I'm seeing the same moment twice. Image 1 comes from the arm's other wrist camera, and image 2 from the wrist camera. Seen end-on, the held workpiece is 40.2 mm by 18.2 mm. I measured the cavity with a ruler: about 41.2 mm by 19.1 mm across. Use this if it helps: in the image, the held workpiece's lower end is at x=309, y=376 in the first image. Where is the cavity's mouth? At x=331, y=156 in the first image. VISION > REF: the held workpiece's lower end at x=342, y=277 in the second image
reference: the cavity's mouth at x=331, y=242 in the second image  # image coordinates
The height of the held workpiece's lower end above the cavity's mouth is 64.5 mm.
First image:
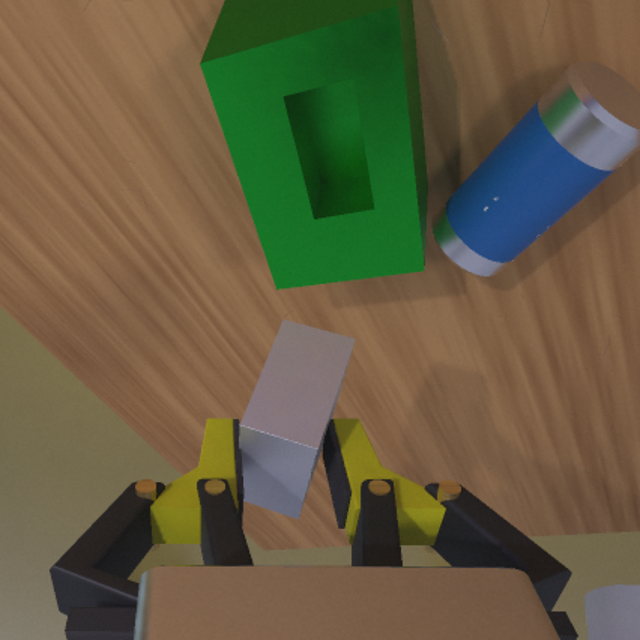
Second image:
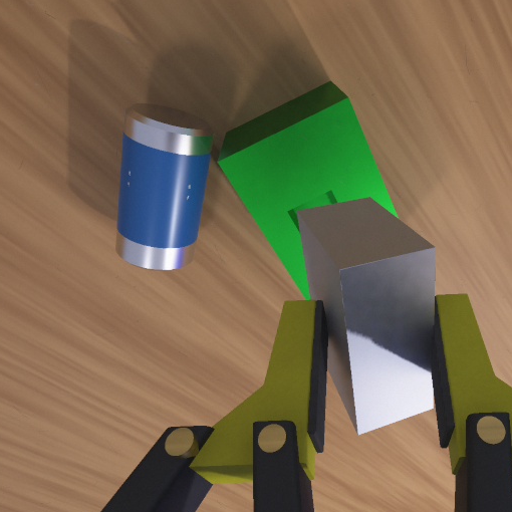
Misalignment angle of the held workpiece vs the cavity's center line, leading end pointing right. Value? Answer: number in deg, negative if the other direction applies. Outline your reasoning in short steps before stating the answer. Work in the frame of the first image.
Leading end at x=309, y=376
30 mm back along its center line: x=275, y=468
If it were straight, that would be at x=294, y=470
The difference has a component of 19.4 px left
At about 4.04 px/mm, that's 19.4 / 4.04 = 4.8 mm
Its tail end leans asin(4.8 / 30) = 9° that way, so its leading end points right
=> +9

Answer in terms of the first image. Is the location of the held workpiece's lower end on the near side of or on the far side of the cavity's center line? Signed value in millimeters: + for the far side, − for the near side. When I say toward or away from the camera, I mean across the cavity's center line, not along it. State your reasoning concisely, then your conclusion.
The first image: leading end at x=309, y=376, cavity at x=331, y=156
The second image: leading end at x=342, y=277, cavity at x=331, y=242
Let g be the gap along the axis, d the offset away from the first image's camera, and s the offset to the right in the first image
s ≈ 3.6 mm
In the first image it looks 54.2 mm out along the axis: 0.55 g + 0.84 d - 0.01 s = 54.2
In the second image it looks 9.4 mm out along the axis: 0.46 g - 0.88 d - 0.14 s = 9.4
Solving: g = 64.4 mm, d = 22.4 mm
=> +22.4

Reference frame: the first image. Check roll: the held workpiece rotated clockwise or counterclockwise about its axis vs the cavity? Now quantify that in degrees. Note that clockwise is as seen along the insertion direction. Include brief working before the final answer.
Across its leading end, its midline runs from x=277, y=367 to x=341, y=385
Matched to the cavity, that would run from x=278, y=374 to x=341, y=378
So it's rolled about 20° clockwise
=> clockwise, 20°

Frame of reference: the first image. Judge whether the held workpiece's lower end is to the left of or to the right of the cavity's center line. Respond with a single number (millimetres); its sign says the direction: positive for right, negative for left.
+3.6

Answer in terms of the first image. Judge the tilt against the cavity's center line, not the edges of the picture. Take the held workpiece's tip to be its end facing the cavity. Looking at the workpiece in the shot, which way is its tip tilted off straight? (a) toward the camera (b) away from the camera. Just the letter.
a

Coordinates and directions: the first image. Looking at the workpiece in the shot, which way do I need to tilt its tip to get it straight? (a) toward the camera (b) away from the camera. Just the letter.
b
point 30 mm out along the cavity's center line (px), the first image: x=320, y=223
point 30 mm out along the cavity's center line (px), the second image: x=343, y=279
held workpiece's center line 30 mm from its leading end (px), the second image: x=388, y=342
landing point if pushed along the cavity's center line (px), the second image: x=315, y=191
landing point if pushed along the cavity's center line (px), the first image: x=333, y=221

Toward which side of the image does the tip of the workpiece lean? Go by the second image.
Left
